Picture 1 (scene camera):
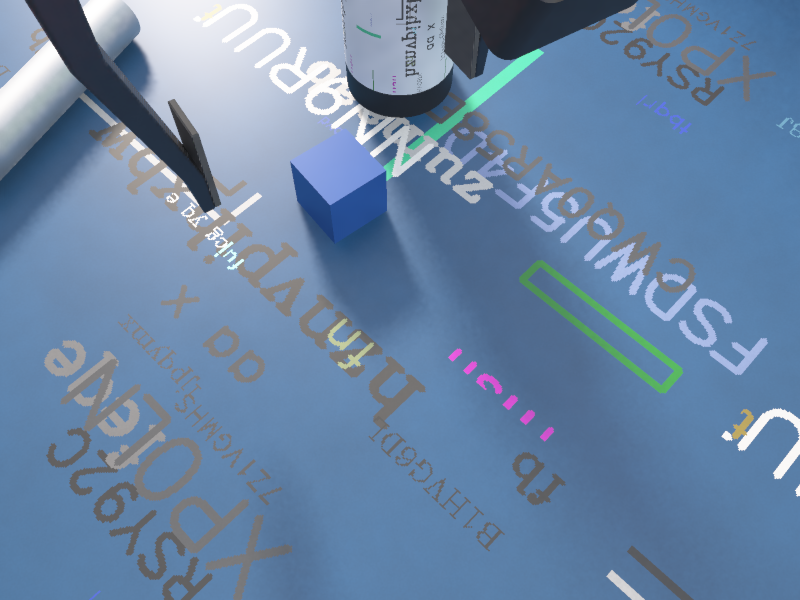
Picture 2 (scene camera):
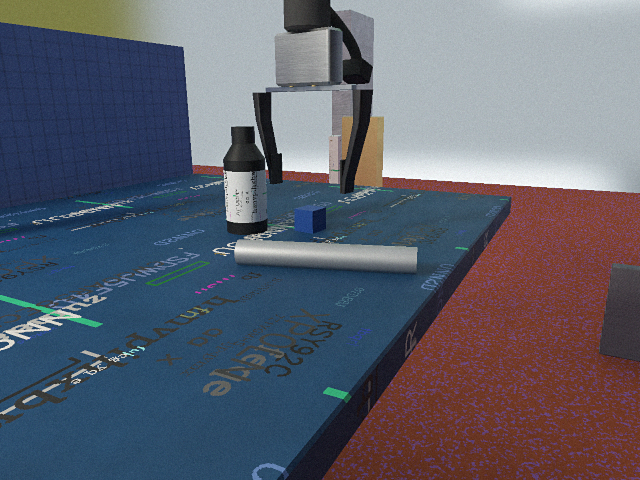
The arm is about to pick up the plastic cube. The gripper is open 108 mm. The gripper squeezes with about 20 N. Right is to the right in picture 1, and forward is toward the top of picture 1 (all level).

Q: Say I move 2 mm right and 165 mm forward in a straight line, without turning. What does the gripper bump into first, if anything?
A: The bottle
